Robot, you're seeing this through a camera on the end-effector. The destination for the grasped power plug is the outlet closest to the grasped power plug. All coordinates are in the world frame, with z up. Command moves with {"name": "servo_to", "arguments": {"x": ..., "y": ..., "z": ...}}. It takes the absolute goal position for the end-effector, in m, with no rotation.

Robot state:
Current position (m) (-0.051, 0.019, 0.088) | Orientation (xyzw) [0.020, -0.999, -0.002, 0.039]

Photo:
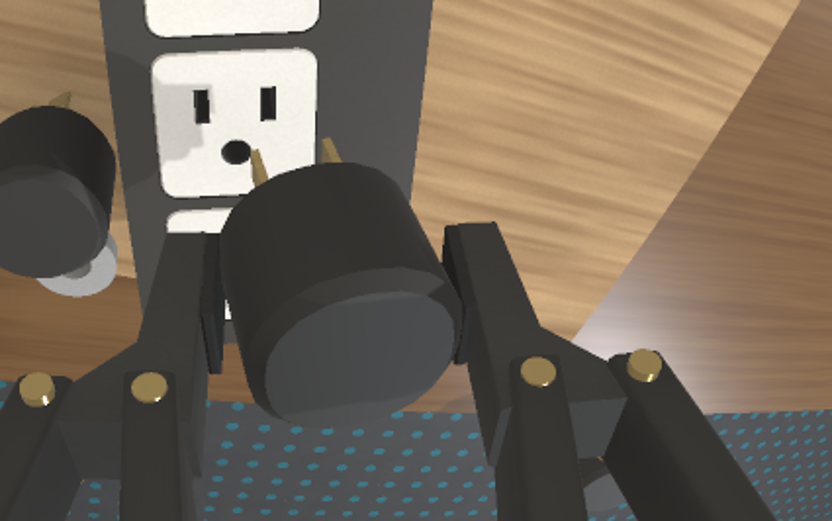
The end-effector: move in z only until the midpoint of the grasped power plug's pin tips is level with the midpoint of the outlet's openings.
{"name": "servo_to", "arguments": {"x": -0.051, "y": 0.019, "z": 0.070}}
